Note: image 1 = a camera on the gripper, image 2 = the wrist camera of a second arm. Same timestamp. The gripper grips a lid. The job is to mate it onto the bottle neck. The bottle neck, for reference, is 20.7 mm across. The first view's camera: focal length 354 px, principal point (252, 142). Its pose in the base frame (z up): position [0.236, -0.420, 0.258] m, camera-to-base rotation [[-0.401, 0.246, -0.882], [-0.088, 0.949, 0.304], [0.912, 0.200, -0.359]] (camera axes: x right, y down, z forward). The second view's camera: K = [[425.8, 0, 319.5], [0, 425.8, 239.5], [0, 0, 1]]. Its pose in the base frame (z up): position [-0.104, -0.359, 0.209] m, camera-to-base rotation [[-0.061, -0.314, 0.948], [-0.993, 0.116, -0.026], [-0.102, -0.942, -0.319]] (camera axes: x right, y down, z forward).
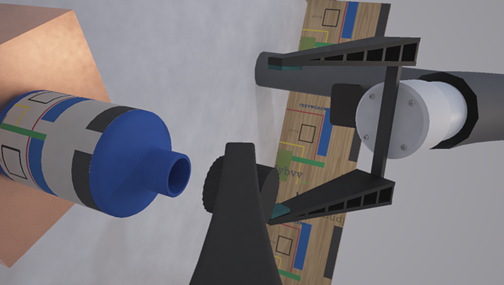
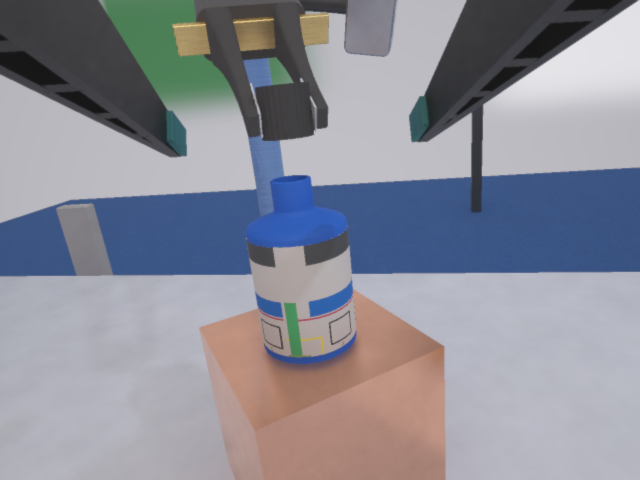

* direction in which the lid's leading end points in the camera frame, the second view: [0.10, 0.94, 0.32]
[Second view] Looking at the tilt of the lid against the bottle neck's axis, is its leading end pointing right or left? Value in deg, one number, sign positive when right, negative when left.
0
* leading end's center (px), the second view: (288, 137)
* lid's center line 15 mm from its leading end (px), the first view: (248, 192)
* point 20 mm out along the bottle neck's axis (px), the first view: (217, 186)
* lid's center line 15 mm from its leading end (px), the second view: (284, 105)
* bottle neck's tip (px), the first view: (179, 175)
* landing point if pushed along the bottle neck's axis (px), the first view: (178, 173)
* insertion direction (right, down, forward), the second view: [0.10, 0.94, 0.32]
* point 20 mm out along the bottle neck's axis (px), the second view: (285, 138)
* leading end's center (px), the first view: (217, 183)
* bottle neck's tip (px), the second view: (290, 178)
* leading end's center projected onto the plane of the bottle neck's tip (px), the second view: (293, 178)
